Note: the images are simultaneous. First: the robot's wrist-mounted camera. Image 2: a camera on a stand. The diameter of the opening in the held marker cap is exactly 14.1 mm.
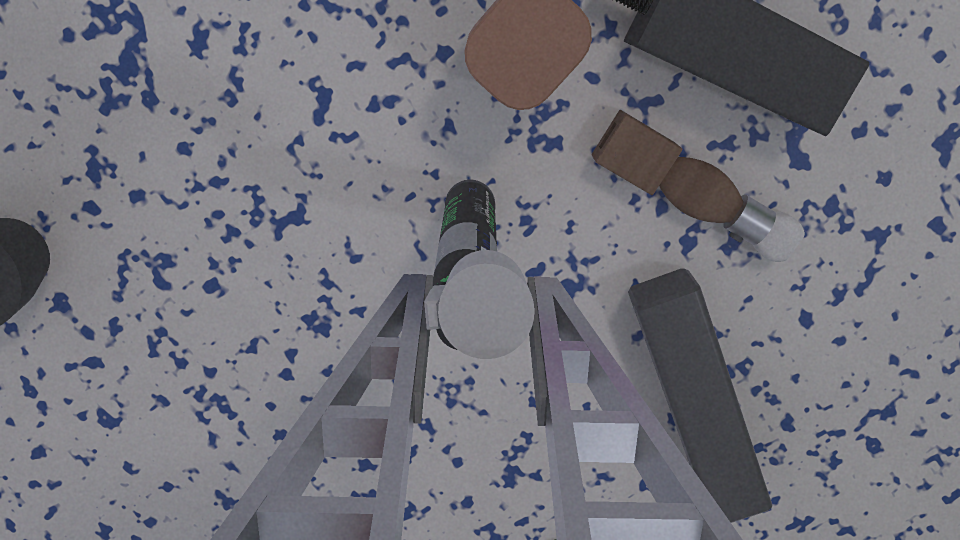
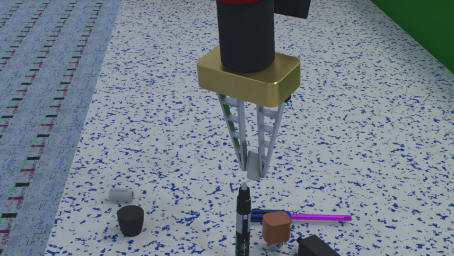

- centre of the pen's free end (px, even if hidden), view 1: [462, 338]
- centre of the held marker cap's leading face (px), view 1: [486, 289]
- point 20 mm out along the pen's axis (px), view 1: [460, 379]
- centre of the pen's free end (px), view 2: [244, 182]
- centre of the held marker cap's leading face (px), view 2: [253, 178]
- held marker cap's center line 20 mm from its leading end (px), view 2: [256, 161]
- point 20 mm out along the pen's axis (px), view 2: [245, 167]
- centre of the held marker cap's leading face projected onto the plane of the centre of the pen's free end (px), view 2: [253, 179]
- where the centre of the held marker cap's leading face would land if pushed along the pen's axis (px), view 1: [486, 286]

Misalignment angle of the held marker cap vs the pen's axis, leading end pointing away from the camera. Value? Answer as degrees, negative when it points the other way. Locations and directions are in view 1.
13

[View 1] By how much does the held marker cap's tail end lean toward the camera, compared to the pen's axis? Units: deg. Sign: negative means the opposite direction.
13

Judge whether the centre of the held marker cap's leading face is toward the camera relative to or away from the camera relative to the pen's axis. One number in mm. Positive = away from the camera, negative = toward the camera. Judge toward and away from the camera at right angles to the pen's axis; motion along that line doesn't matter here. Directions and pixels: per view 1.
-11.7

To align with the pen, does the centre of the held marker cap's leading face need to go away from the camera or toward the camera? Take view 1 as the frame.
away
